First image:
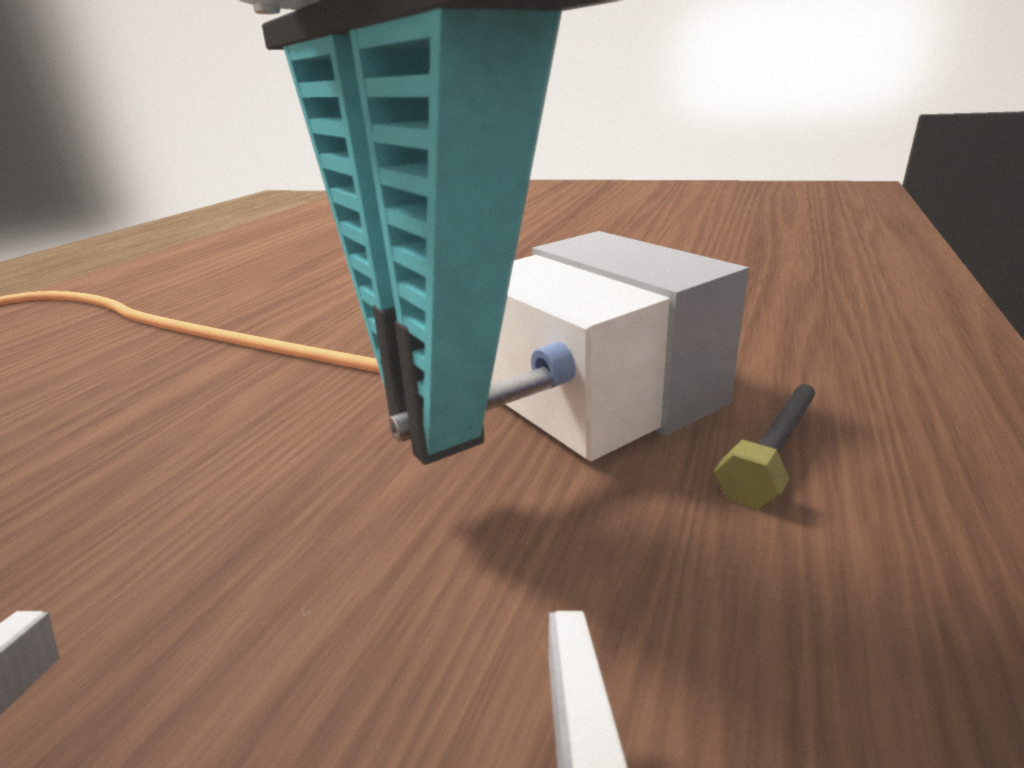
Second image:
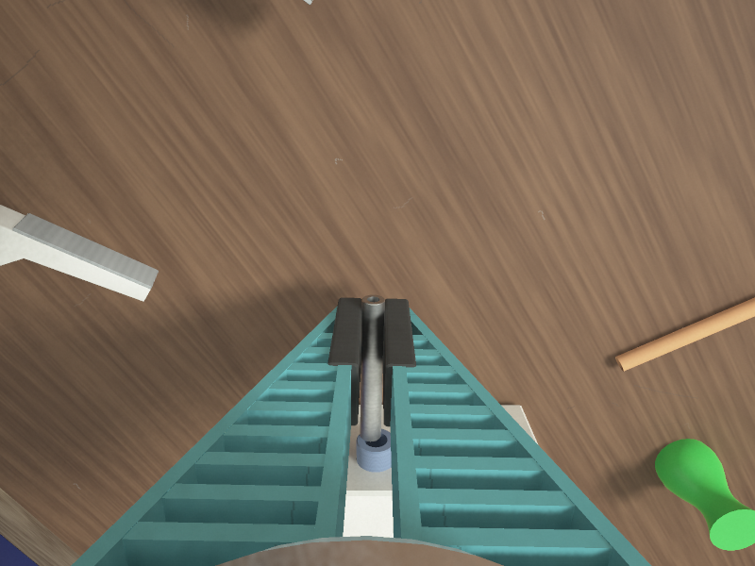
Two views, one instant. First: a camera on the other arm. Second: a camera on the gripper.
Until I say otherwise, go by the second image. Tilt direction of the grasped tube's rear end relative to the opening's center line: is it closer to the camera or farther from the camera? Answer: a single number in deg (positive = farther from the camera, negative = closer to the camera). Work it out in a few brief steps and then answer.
If it were straight, the grasped tube would be seen about 52° from end-on
It's seen about 50° from end-on
Its rear end leans 52 - 50 = 2° closer to the camera, so its tip points farther from the camera
Answer: -2
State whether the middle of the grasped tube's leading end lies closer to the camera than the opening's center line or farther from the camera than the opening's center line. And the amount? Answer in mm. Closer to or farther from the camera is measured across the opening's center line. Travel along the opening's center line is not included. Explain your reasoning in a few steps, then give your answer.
The second image: tip at [370, 434], opening at [375, 439]
The first image: tip at [545, 378], opening at [542, 369]
Let g be the gap along the axis, d the offset away from the second image's camera, and s the offset to the right in the second image
s ≈ -1.7 mm
In the second image it looks 1.5 mm out along the axis: 0.78 g + 0.63 d = 1.5
In the first image it looks 2.7 mm across the axis (down is positive): 0.86 d - 0.52 s = 2.7
Solving: g = 0.2 mm, d = 2.1 mm
Answer: farther, 2.1 mm
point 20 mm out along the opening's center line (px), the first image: [485, 390]
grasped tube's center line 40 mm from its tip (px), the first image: [421, 420]
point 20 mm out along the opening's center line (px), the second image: [375, 385]
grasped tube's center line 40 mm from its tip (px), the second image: [372, 323]
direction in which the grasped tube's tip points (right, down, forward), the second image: [-0.02, 0.92, 0.40]
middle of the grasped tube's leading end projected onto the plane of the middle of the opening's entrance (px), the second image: [370, 435]
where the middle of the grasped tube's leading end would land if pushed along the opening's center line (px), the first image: [546, 377]
